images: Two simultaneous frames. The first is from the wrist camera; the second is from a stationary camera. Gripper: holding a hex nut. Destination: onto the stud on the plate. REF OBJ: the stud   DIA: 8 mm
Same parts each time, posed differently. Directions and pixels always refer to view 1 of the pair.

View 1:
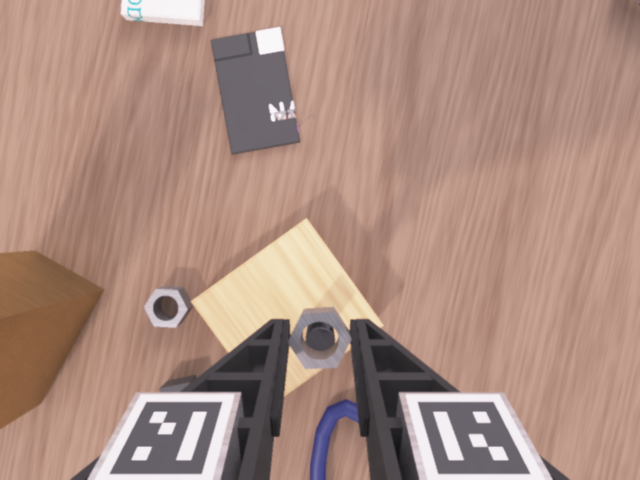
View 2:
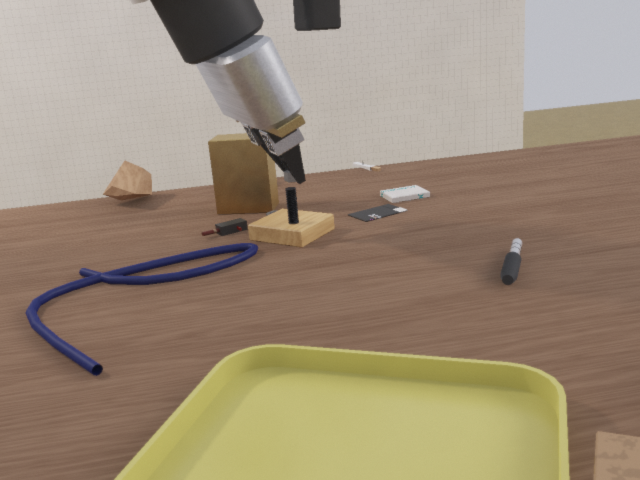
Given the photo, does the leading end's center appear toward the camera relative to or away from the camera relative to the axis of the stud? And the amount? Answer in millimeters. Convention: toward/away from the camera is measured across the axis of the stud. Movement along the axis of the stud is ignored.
toward, 4 mm
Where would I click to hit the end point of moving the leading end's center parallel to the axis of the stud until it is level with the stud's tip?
(320, 328)

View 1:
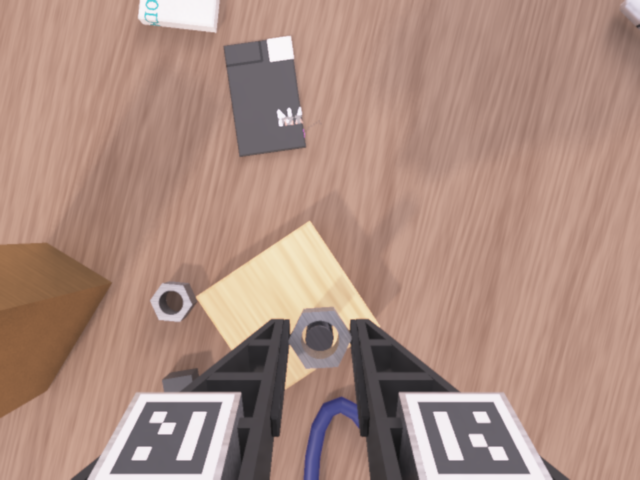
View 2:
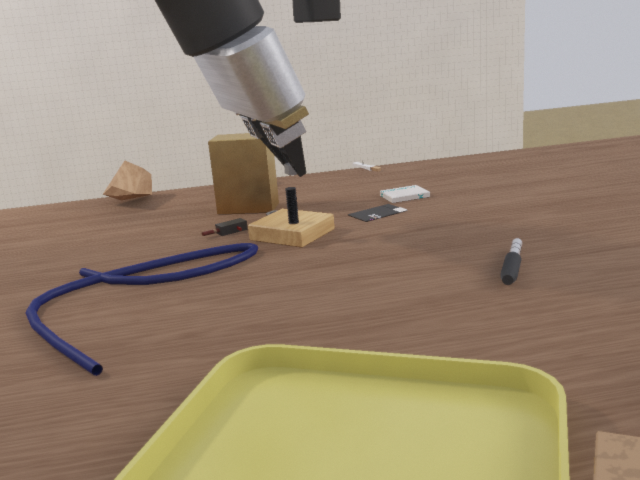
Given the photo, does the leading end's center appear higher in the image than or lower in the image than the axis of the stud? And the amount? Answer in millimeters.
higher, 4 mm
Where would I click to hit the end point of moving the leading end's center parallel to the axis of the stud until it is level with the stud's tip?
(320, 323)
